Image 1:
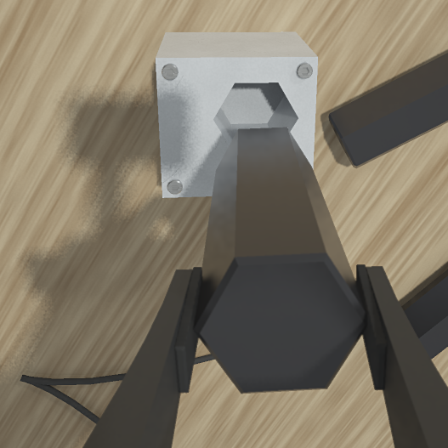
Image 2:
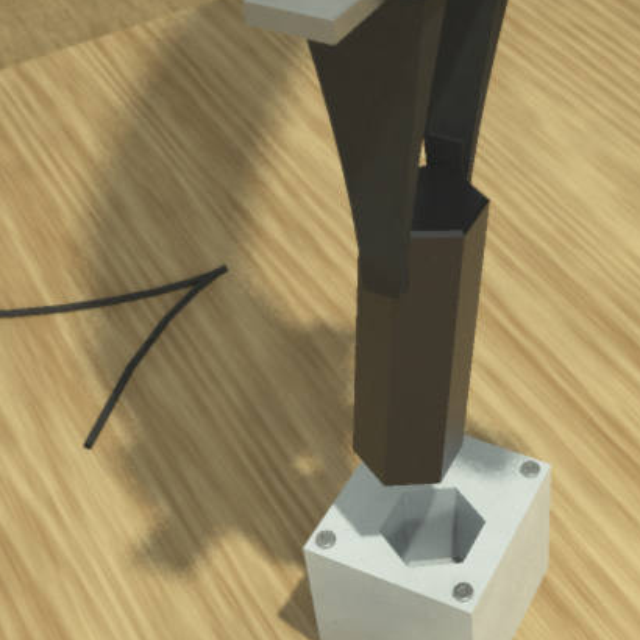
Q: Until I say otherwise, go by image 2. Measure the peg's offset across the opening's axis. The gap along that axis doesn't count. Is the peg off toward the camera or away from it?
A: away
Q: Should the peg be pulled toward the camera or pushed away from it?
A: pulled
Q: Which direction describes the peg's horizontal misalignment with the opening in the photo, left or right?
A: Left
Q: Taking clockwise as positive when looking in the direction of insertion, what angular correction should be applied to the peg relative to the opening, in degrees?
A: 2°
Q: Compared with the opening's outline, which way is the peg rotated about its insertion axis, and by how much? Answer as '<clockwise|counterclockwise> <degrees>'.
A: counterclockwise 2
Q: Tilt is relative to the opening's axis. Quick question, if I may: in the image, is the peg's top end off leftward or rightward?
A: It is off 6° rightward.
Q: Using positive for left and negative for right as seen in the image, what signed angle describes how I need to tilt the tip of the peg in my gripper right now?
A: -6°
